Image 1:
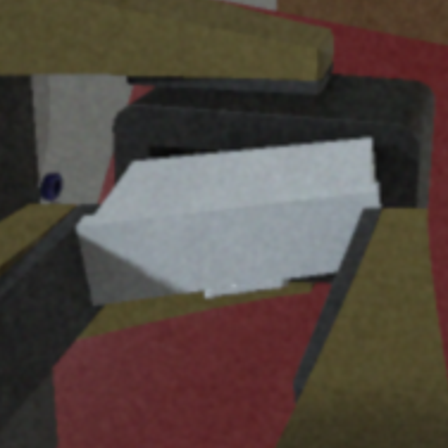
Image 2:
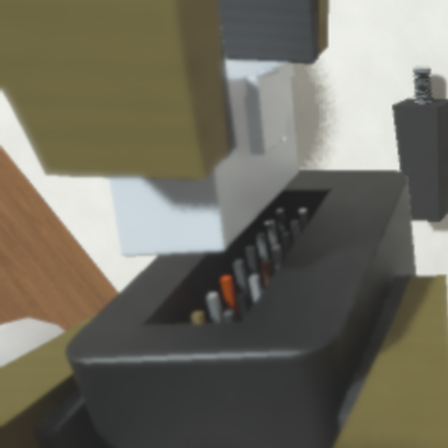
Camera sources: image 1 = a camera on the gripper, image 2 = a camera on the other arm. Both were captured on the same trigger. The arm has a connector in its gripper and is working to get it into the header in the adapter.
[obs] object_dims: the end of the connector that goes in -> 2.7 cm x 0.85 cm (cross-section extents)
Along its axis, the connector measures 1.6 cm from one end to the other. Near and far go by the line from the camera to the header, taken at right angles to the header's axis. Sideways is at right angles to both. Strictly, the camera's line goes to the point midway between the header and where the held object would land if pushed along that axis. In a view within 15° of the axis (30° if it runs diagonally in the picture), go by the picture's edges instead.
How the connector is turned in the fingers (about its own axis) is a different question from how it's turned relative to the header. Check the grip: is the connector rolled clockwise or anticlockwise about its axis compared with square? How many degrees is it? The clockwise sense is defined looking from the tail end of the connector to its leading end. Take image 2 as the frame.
3° anticlockwise
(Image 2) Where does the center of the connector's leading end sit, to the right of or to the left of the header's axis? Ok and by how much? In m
0.0018 m left
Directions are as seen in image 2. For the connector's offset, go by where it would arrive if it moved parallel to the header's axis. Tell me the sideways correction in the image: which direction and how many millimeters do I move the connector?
Right, 1.8 mm
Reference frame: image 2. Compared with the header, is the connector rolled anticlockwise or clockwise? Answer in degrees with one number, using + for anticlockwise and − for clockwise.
7
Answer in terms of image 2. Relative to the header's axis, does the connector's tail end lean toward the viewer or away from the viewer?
away
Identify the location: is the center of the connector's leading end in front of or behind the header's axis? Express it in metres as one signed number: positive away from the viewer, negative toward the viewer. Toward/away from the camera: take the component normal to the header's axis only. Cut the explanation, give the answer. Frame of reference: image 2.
0.0025
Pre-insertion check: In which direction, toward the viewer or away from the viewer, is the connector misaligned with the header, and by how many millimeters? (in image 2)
Away from the viewer, 2.5 mm
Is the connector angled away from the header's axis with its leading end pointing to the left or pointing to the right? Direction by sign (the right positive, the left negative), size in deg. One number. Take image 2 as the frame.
-5
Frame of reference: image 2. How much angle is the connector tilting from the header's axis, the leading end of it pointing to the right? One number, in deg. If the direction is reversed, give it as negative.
-5
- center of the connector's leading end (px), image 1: (261, 180)
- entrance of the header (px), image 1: (261, 184)
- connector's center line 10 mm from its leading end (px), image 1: (248, 219)
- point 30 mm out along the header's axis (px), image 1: (151, 329)
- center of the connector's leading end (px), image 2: (228, 207)
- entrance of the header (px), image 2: (255, 244)
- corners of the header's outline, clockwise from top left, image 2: (264, 189), (331, 188), (241, 322), (141, 325)
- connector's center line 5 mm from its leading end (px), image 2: (223, 166)
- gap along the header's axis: 0.0042 m
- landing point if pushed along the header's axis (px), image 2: (235, 238)
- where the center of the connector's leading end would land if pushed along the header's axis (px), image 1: (271, 166)
